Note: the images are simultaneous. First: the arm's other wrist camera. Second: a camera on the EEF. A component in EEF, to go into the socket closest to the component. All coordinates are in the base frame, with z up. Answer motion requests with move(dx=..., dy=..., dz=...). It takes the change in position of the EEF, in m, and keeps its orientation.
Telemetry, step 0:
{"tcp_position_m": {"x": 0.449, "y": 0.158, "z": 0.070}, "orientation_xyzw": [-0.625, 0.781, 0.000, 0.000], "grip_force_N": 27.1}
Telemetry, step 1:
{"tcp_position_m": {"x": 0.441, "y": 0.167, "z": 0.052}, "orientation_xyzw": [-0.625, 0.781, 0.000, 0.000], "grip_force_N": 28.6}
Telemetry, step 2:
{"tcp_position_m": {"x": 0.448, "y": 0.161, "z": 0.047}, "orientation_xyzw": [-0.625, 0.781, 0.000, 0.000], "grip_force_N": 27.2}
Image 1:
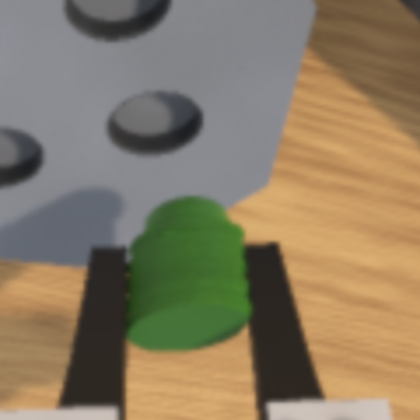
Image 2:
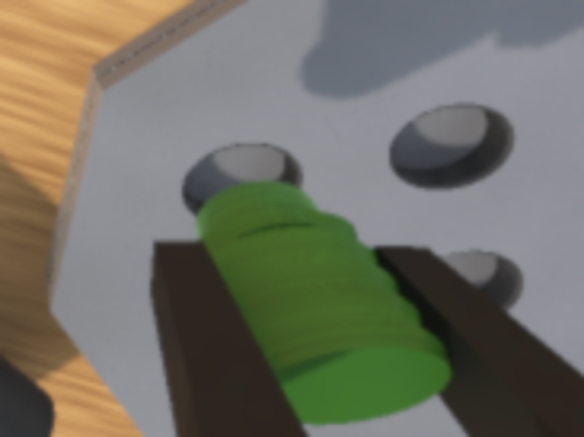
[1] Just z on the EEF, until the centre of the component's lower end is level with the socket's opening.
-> move(dx=0.000, dy=0.000, dz=-0.022)
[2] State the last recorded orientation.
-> [-0.625, 0.781, 0.000, 0.000]
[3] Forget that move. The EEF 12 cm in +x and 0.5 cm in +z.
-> move(dx=0.120, dy=0.000, dz=0.005)
